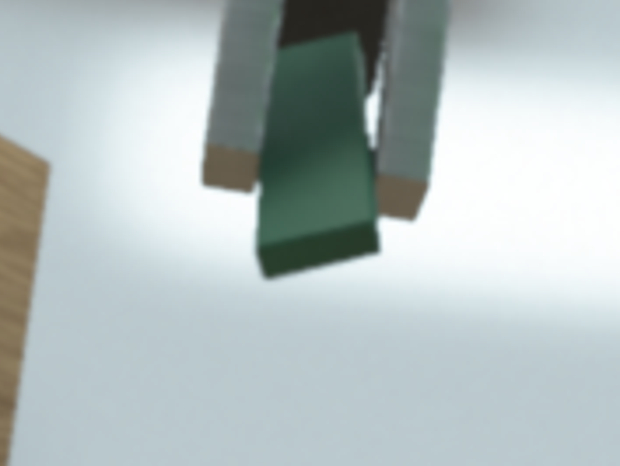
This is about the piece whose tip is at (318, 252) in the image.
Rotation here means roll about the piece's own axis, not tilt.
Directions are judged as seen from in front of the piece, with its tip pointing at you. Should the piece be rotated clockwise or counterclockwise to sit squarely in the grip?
clockwise
